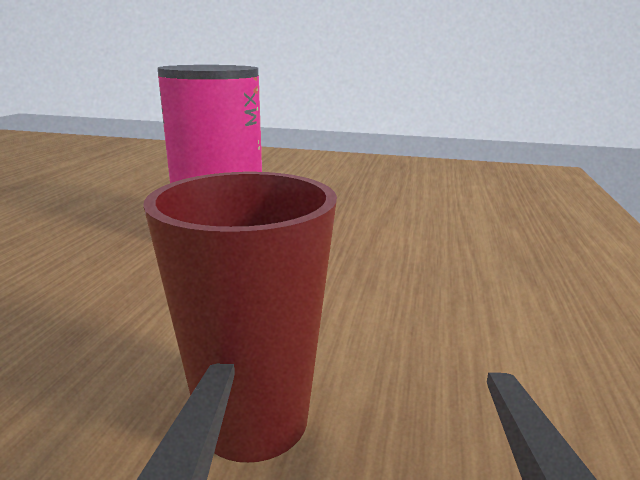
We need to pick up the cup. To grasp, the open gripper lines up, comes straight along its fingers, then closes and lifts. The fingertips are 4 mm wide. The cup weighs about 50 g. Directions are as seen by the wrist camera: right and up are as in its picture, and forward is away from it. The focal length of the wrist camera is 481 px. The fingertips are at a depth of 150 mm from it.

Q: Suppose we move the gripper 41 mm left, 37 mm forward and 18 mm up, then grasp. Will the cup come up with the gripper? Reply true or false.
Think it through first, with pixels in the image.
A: Open fingertips: (146, 298) and (347, 303)
Their height above the table: 47 mm
Way in: clear.
The fingers overlap it by 39 mm from their tips.
Width at the pads: 52 mm
Once gripped, the pads press on it about 5° from head-on.
Weight: about 50 g
Center of mass: (249, 321)
The pads can hold that.
Answer: true

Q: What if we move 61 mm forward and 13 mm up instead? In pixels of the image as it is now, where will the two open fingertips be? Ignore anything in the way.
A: (258, 301) and (438, 307)
